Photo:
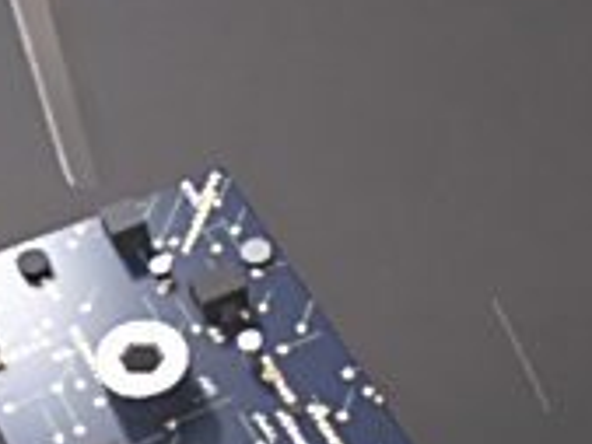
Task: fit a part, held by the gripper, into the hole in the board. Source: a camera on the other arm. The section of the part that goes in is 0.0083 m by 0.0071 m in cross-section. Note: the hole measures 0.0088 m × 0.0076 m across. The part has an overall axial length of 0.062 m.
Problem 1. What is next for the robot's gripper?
It's lined up and straight, so guide it straight in.
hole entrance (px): [141, 357]
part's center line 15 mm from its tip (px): [68, 97]
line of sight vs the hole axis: 40.0°
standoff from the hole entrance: 46 mm
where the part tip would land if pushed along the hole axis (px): [141, 357]
